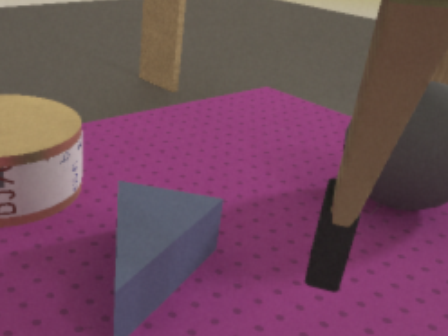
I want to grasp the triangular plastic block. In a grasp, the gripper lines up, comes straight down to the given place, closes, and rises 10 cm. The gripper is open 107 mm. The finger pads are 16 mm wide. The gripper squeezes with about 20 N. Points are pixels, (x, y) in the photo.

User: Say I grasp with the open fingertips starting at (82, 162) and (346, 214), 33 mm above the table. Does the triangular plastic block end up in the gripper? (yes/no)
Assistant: no
